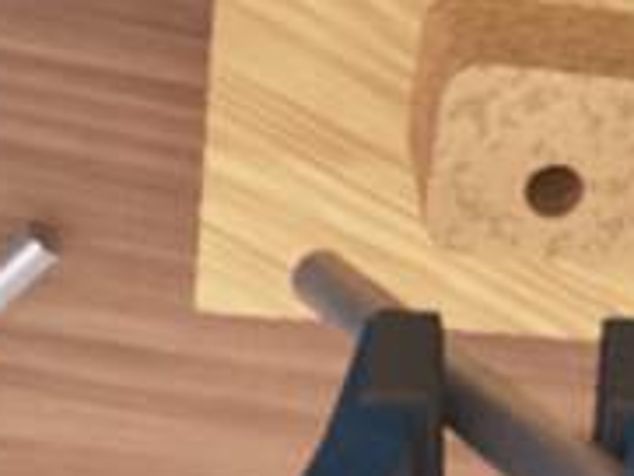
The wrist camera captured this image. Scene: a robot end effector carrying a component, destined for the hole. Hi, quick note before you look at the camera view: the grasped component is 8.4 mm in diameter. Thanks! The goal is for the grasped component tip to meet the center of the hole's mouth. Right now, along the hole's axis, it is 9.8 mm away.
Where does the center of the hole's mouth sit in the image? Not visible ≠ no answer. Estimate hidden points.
x=554, y=191
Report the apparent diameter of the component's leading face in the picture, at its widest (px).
62
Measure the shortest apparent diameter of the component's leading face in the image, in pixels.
54
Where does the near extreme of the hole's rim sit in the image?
x=549, y=164
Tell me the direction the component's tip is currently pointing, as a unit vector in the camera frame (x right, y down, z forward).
[-0.45, -0.33, 0.83]
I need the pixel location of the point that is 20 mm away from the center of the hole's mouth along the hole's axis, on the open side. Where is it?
x=580, y=260
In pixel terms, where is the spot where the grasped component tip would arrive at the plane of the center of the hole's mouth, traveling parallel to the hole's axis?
x=318, y=243
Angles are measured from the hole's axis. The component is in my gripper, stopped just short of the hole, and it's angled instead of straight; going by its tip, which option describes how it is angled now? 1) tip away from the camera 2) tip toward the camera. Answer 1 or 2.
1
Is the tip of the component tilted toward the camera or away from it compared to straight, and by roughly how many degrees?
Away from the camera, 6°
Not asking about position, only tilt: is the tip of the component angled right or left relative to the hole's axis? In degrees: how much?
22° left
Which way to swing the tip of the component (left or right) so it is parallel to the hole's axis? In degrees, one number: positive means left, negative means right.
-22
